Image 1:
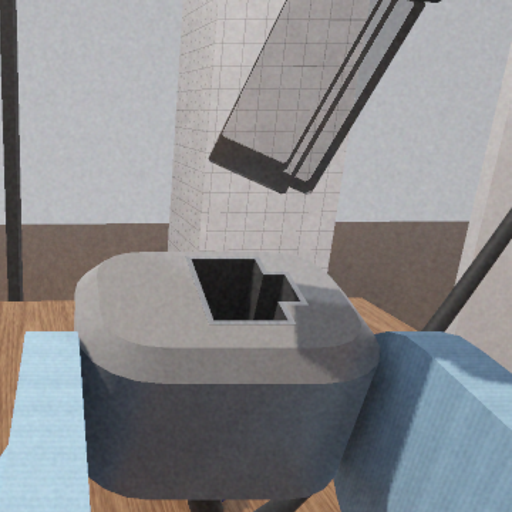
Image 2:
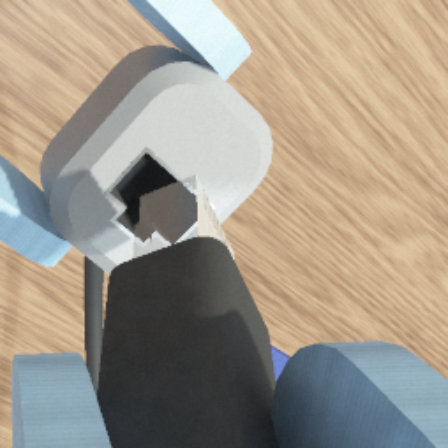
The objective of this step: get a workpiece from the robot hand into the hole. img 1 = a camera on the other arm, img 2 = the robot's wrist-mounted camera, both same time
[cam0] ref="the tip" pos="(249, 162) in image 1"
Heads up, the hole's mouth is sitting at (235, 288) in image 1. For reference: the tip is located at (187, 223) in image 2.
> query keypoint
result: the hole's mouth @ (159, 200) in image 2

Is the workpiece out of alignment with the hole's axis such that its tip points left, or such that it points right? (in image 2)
right
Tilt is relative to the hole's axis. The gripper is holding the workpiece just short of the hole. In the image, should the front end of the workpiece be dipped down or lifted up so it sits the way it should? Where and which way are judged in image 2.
down
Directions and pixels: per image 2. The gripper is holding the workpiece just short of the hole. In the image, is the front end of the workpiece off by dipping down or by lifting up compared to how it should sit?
up
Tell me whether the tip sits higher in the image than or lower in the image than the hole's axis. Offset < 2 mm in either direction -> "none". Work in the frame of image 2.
none
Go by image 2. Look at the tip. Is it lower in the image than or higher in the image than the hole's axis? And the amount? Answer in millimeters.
higher, 1 mm
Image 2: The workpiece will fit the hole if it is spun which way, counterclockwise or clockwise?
counterclockwise
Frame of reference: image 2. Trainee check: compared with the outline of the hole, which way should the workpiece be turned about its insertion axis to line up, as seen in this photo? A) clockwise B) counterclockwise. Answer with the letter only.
B
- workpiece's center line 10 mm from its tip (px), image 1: (313, 42)
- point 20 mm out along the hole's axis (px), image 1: (277, 75)
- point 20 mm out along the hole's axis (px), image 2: (200, 257)
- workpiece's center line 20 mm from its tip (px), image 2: (190, 339)
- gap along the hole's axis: 13 mm
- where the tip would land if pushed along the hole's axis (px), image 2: (162, 189)
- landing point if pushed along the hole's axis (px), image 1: (225, 292)
